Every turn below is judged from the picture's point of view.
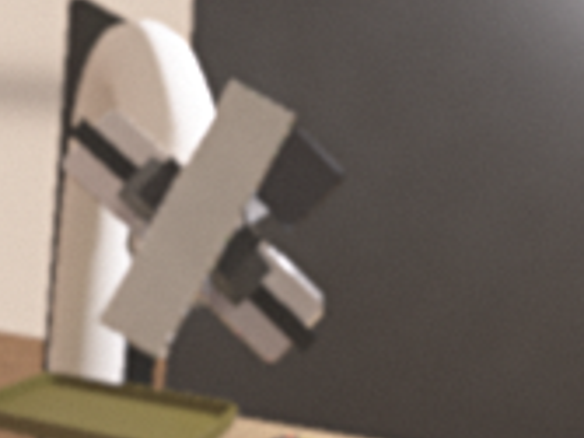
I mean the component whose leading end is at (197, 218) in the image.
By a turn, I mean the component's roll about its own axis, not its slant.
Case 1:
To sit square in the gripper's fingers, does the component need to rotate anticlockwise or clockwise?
Clockwise
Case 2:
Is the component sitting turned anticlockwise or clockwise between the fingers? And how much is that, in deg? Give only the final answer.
13 degrees anticlockwise
